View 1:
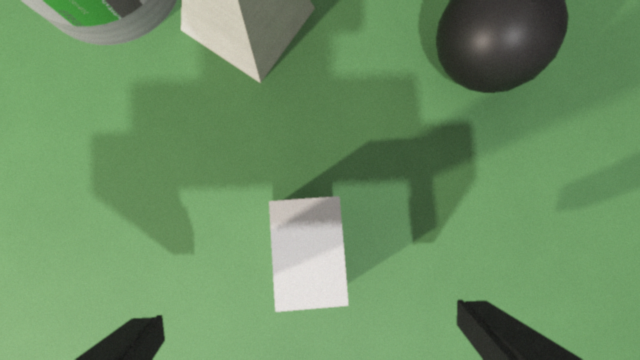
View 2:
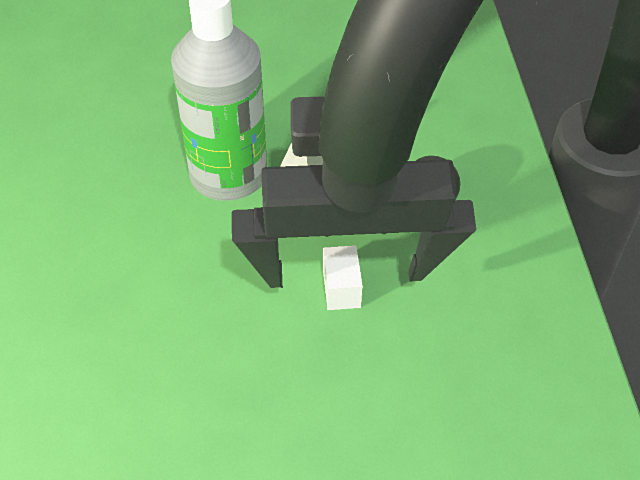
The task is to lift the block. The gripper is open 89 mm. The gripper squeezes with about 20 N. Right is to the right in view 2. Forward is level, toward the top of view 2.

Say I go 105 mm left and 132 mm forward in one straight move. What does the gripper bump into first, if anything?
The bottle
